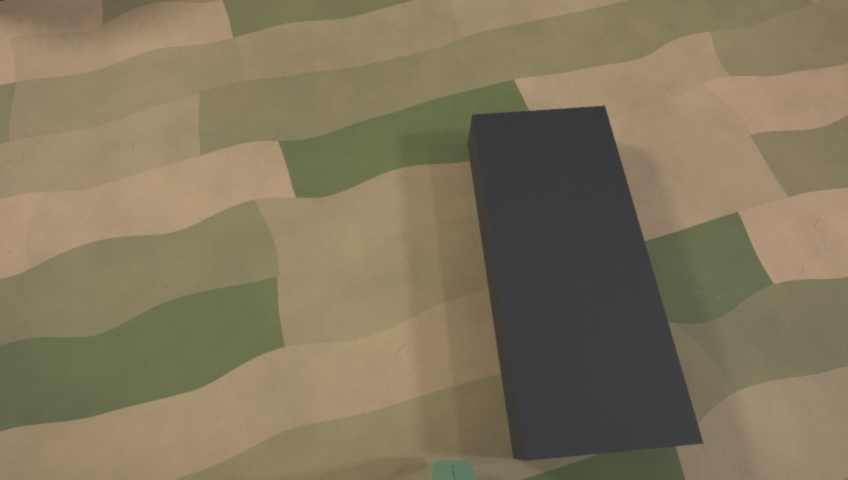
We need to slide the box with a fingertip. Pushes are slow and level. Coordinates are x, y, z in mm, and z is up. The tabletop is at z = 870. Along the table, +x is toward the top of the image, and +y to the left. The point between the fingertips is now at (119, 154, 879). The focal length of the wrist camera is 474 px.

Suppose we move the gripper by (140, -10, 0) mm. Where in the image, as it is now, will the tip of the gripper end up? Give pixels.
(466, 115)

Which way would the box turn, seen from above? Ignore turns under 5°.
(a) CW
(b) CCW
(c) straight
c

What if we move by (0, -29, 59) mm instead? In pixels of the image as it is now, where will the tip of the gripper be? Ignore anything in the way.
(605, 478)
